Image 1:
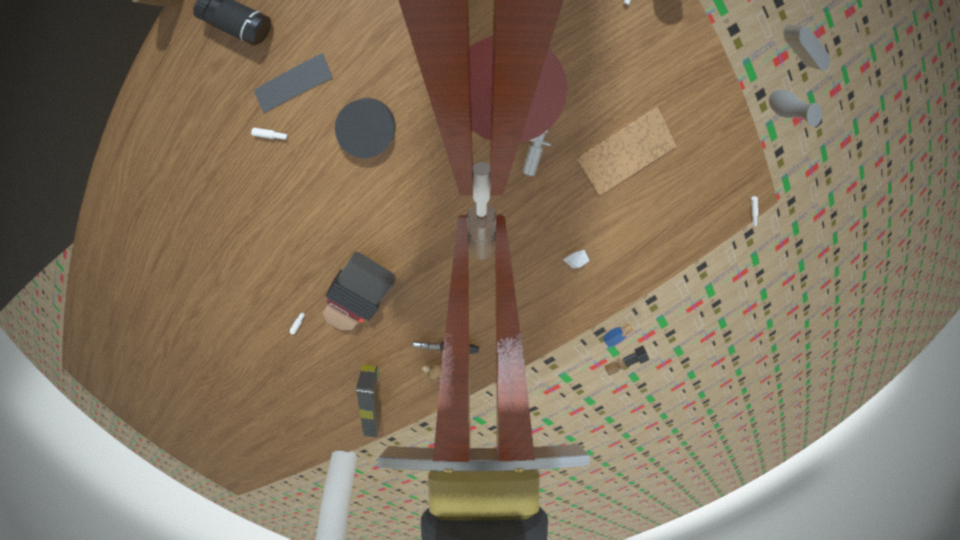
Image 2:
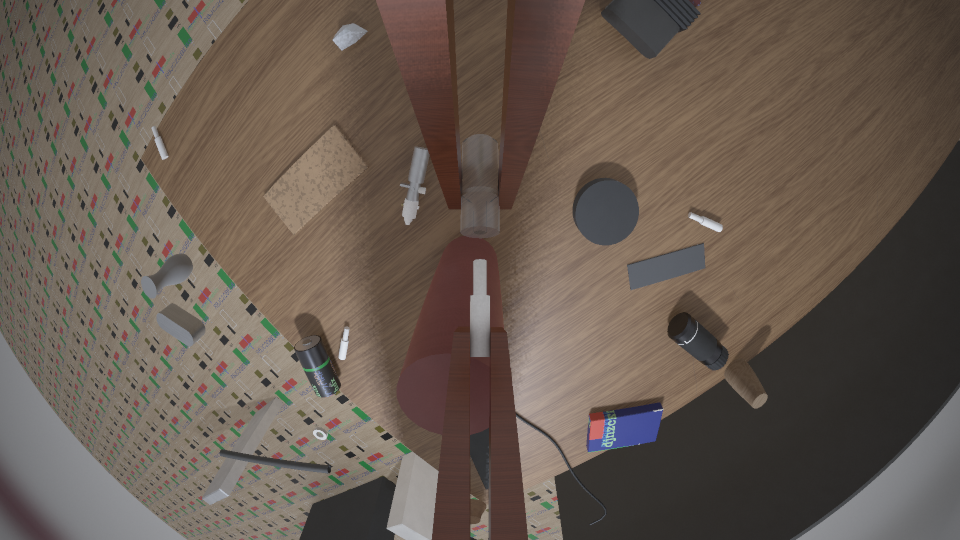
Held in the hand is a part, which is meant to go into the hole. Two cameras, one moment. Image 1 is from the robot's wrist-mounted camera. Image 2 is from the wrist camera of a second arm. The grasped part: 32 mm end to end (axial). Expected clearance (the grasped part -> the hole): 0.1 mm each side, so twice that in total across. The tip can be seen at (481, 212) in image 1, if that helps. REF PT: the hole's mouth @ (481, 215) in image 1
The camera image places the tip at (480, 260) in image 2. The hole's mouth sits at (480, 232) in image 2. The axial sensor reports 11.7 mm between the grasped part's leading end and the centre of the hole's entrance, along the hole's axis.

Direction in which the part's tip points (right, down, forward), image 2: [0.00, -0.98, 0.21]
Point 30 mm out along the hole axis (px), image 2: (479, 315)
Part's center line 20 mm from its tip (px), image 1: (481, 187)
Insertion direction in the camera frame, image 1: [0.00, 0.38, 0.93]
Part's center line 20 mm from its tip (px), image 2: (480, 319)
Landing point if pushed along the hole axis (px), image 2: (480, 228)
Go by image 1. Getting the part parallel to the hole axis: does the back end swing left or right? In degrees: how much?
0°
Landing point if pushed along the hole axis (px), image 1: (481, 225)
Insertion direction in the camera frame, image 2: [0.00, -0.98, 0.21]
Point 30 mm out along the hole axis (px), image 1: (481, 179)
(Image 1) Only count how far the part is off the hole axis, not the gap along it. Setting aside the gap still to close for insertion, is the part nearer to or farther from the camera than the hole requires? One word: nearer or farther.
nearer
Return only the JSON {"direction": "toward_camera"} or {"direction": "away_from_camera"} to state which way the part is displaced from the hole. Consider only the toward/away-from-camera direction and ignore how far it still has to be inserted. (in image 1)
{"direction": "toward_camera"}
